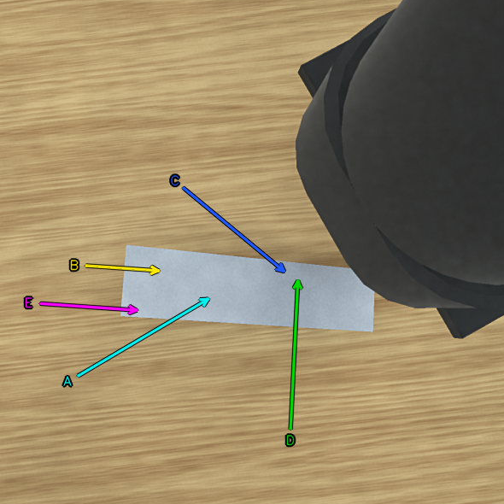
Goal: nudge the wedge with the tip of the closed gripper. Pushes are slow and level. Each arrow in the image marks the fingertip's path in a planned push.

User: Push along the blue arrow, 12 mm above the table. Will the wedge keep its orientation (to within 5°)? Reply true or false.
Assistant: false
